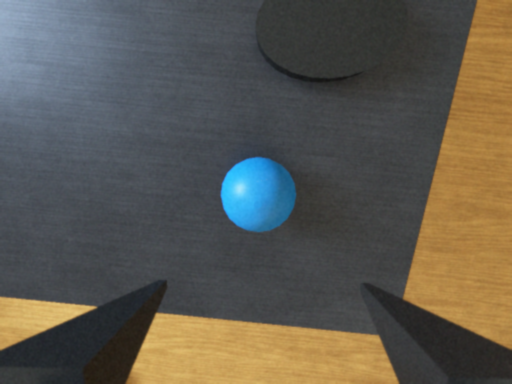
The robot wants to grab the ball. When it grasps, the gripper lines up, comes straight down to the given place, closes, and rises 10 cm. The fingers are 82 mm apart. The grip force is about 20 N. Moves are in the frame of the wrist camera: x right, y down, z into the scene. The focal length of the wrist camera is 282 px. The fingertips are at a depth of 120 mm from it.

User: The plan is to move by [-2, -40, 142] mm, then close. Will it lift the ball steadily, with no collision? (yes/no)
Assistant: yes

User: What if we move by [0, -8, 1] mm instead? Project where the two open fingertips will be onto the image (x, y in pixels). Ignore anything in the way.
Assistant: [167, 263] and [359, 265]

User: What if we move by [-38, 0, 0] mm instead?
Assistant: [78, 283] and [269, 286]

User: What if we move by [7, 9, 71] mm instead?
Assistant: [209, 263] and [331, 265]

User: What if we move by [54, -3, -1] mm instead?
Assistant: [294, 277] and [491, 280]
